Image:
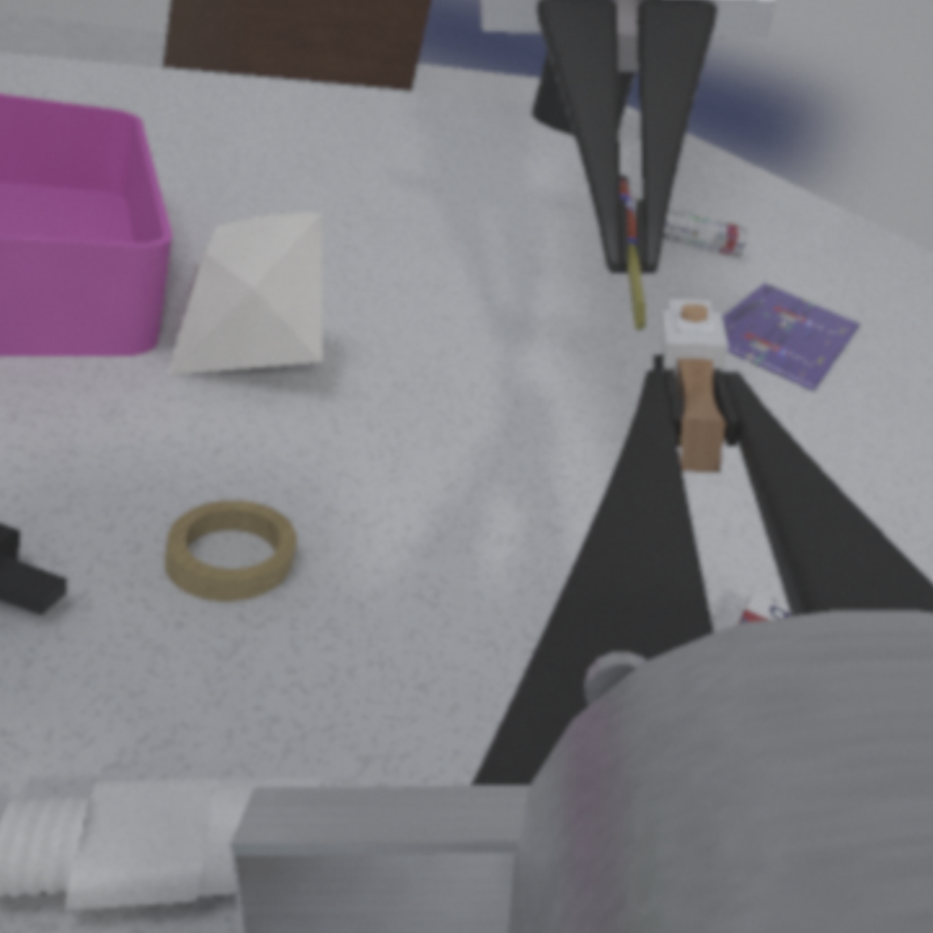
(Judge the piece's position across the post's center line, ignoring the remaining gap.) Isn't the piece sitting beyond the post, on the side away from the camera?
Yes

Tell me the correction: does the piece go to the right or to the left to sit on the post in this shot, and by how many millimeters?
To the left, 9 millimeters

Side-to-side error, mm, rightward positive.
9 mm

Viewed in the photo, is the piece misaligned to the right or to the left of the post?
Right

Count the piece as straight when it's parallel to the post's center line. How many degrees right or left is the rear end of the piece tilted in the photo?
3° left.
